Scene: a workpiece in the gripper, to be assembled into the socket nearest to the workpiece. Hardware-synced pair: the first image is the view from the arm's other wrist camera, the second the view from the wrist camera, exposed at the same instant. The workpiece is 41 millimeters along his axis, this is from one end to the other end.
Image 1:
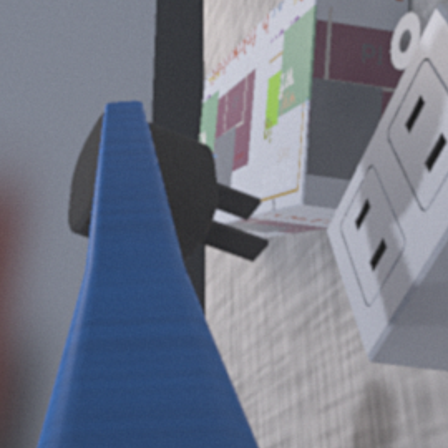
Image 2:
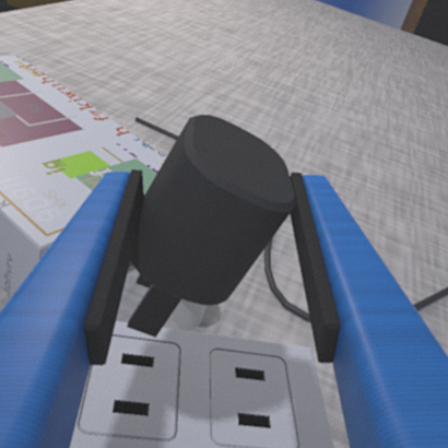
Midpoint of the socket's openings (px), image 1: [370, 234]
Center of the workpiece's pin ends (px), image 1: [258, 230]
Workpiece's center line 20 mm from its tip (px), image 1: [178, 200]
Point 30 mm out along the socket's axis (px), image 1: [239, 217]
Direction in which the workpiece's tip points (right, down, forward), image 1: [0.92, 0.34, 0.21]
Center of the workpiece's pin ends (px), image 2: [145, 307]
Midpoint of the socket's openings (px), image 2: [134, 383]
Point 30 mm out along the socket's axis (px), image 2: [160, 289]
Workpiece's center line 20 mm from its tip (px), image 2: [189, 239]
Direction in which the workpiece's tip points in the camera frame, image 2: [-0.51, 0.79, 0.34]
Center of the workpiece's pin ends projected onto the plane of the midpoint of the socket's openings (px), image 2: [124, 386]
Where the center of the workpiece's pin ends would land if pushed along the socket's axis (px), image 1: [367, 244]

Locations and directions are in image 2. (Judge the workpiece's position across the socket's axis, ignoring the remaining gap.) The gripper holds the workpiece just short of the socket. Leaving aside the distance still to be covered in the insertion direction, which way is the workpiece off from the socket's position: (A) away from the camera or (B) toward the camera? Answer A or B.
B

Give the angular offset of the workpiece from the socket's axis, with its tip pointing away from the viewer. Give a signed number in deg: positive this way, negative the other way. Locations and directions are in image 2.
-3

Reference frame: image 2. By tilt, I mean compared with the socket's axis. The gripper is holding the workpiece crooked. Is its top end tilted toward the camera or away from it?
away

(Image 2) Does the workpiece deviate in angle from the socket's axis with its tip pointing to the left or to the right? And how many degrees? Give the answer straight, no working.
15 deg left

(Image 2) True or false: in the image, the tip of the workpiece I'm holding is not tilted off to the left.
False
